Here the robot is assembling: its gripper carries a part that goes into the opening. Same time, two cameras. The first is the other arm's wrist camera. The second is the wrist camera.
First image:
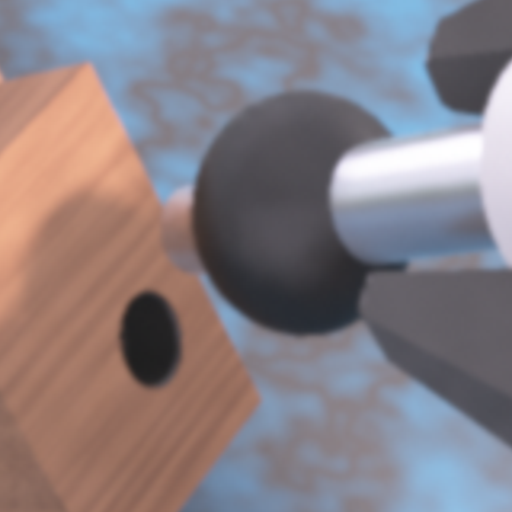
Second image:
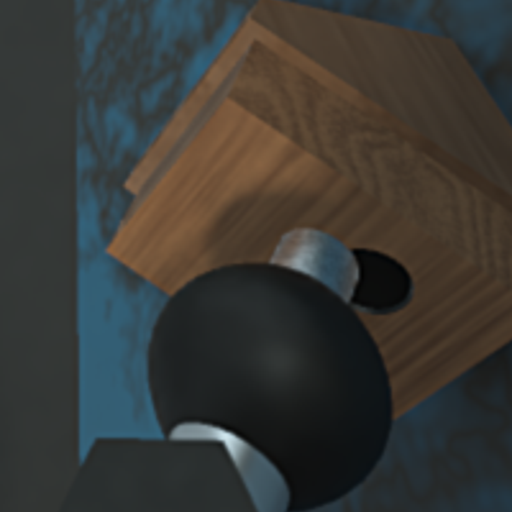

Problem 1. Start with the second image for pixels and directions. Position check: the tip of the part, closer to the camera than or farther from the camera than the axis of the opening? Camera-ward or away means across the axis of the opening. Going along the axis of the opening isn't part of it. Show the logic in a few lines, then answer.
The second image: tip at (318, 258), opening at (369, 282)
The first image: tip at (191, 230), opening at (151, 339)
Let g be the gap along the axis, d the offset away from the second image's camera, and s the offset to the right in the second image
s ≈ -5.9 mm
In the second image it looks -1.2 mm out along the axis: 0.71 g + 0.71 d + 0.03 s = -1.2
In the first image it looks 5.2 mm out along the axis: 0.77 g - 0.32 d + 0.55 s = 5.2
Solving: g = 7.3 mm, d = -8.8 mm
Answer: Closer
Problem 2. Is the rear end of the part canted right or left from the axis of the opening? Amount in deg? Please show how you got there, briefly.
Tip at (318, 258)
20 mm back along its center line: (250, 416)
If it were straight, that would be at (282, 415)
The difference has a component of 32.2 px left
At about 11.44 px/mm, that's 32.2 / 11.44 = 2.8 mm
Its rear end leans asin(2.8 / 20) = 8° that way, so its tip points right
Answer: 8° left
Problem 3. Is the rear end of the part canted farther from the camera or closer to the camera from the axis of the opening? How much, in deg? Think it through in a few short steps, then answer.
Tip at (318, 258)
20 mm back along its center line: (250, 416)
If it were straight, that would be at (282, 415)
The difference has a component of 13.9 px farther from the camera
At about 7.18 px/mm, that's 13.9 / 7.18 = 1.9 mm
Its rear end leans asin(1.9 / 20) = 5° that way, so its tip points closer to the camera
Answer: 5° farther
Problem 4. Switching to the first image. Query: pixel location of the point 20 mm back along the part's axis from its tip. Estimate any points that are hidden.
(334, 209)
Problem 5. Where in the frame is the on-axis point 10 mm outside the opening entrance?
(228, 331)
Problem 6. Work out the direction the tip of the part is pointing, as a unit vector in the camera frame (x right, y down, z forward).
[-0.56, -0.01, 0.83]
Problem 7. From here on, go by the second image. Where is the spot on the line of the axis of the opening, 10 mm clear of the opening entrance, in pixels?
(358, 348)
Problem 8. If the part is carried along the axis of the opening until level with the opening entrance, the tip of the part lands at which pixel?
(328, 215)
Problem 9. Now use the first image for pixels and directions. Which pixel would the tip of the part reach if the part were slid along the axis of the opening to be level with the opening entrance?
(136, 239)
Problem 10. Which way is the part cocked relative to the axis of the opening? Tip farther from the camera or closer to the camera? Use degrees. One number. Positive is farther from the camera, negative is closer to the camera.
10
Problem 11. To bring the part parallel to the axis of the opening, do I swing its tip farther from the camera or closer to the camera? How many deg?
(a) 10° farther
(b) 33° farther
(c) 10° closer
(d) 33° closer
c
